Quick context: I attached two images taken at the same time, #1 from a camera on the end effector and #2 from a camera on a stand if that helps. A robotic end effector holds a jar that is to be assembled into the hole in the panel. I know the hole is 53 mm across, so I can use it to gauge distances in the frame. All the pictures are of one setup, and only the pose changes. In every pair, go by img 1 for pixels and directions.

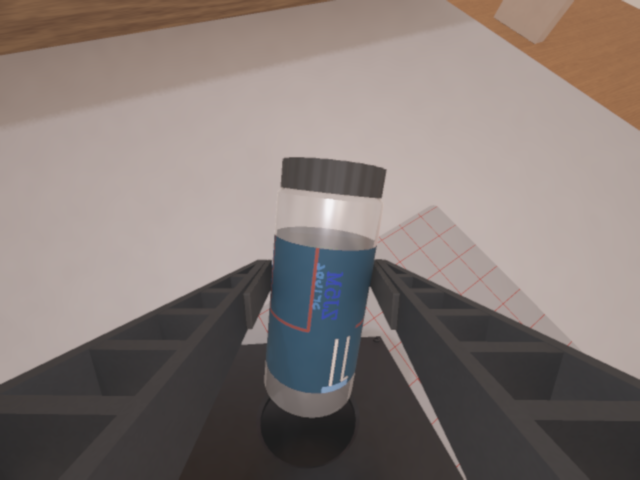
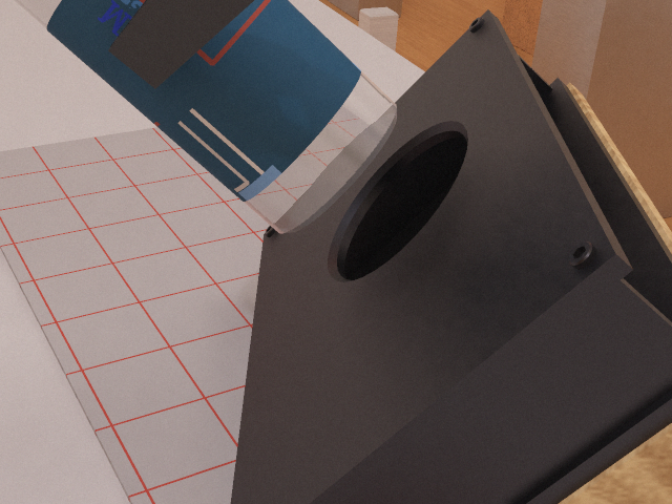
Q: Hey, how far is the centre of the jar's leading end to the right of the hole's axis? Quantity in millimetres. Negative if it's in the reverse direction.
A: +0.4
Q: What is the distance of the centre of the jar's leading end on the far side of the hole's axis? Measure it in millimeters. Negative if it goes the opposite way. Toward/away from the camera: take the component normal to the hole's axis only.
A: +4.1
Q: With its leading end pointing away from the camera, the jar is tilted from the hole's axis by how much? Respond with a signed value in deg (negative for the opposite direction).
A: +0.4
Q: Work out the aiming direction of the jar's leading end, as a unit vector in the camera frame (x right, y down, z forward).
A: [-0.11, 0.97, 0.24]
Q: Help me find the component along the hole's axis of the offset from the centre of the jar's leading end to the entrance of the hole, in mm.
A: 17.0

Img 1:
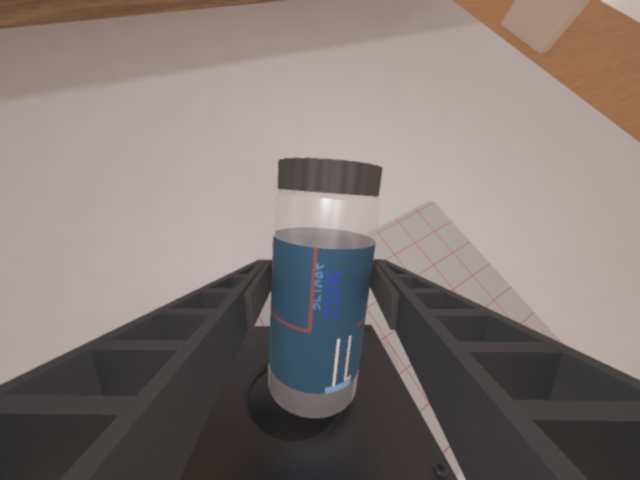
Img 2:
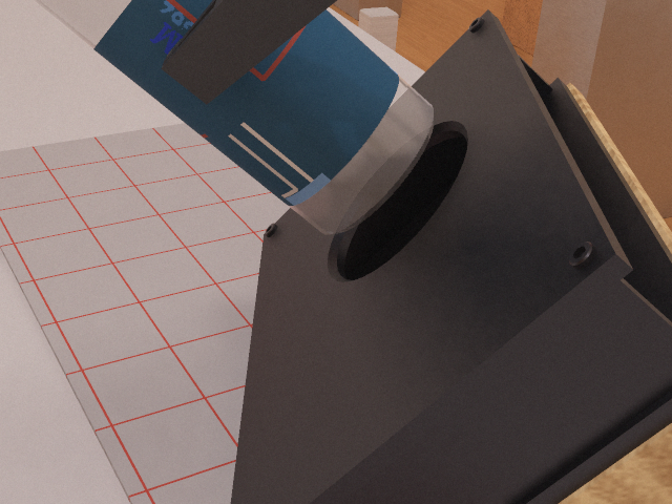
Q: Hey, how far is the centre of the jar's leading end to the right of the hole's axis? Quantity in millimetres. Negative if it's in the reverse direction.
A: +9.1
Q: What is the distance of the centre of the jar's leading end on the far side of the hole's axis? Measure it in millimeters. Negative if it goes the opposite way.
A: 0.0
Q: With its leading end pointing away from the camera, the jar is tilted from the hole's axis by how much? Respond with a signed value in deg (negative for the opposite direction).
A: -0.4
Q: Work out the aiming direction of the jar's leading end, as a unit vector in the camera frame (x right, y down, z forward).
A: [-0.07, 0.97, 0.23]
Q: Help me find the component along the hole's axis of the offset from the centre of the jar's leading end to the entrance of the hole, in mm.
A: 5.9

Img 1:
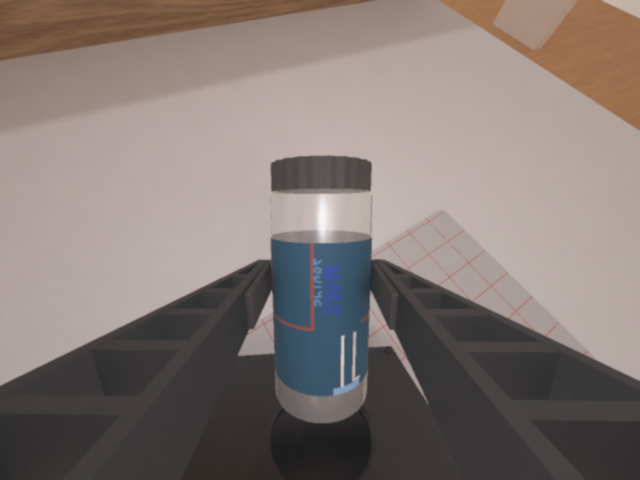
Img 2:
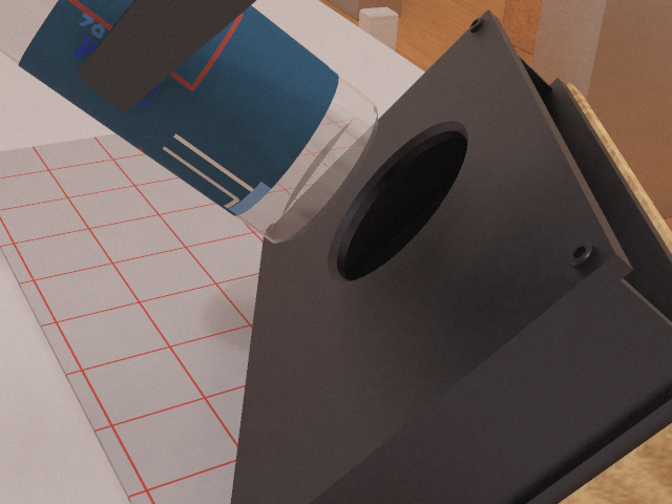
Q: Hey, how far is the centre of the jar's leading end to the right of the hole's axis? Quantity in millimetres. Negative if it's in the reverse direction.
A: +0.2
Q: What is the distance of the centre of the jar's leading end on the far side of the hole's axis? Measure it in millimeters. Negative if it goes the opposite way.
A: +7.7
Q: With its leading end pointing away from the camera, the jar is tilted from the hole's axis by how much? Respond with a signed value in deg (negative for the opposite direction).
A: -3.1
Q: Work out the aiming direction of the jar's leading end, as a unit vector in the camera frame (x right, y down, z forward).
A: [0.00, 0.99, 0.17]
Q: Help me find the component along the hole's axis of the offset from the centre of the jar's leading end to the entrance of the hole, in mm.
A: 19.1

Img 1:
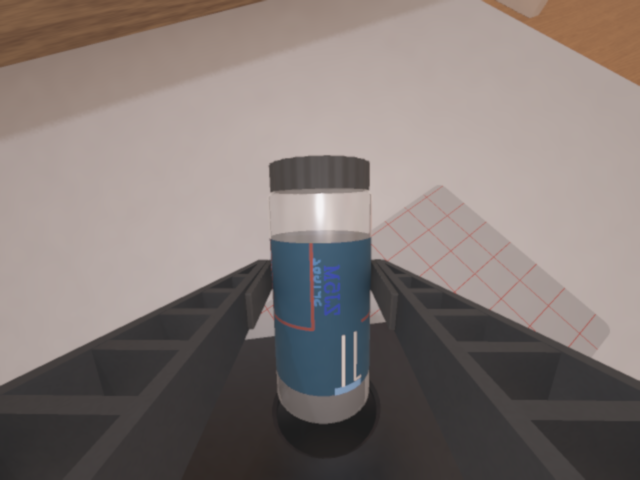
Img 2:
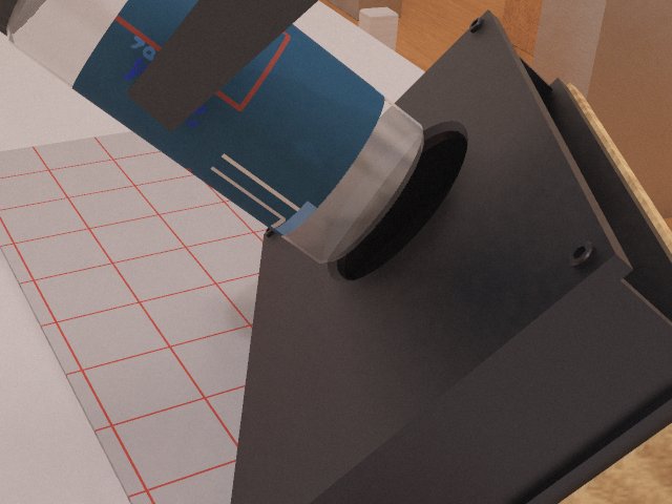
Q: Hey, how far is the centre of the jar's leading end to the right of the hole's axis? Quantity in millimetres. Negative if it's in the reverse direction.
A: -0.8
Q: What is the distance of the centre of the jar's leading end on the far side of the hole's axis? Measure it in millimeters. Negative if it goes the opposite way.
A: +3.1
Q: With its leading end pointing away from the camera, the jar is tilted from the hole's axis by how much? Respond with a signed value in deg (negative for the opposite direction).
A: -4.6
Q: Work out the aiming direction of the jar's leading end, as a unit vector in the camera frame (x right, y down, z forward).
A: [0.02, 0.99, 0.16]
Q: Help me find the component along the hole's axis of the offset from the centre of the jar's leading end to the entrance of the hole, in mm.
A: 5.6
